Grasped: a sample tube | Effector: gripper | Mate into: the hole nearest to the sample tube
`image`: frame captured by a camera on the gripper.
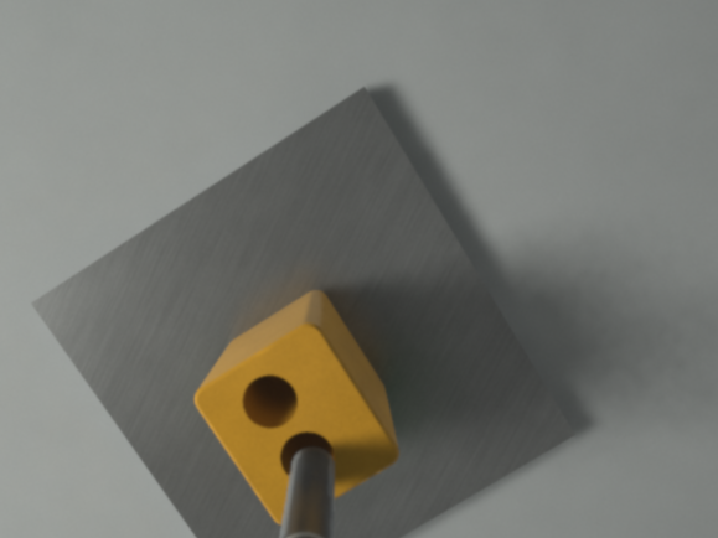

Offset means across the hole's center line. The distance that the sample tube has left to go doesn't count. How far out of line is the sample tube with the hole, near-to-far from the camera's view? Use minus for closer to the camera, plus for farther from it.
+2.1 mm
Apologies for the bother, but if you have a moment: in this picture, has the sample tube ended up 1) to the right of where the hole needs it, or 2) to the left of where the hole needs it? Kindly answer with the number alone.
1
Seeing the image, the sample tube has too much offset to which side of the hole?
The right
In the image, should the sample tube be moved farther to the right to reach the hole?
No
